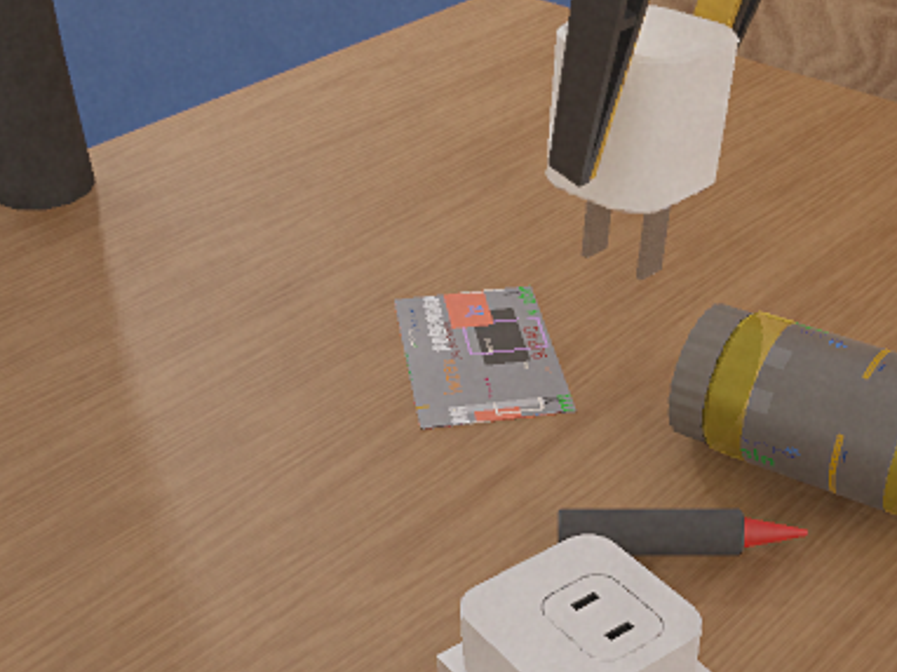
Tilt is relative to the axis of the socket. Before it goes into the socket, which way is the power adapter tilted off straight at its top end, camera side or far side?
Far side

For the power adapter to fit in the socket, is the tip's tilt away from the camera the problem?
No

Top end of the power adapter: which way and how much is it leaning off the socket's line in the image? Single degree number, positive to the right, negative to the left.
4°

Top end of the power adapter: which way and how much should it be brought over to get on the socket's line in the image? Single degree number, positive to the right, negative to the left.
-4°

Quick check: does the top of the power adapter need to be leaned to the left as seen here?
Yes.

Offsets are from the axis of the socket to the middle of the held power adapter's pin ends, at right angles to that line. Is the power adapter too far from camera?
Yes

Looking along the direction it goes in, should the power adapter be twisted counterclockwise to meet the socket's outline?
No.
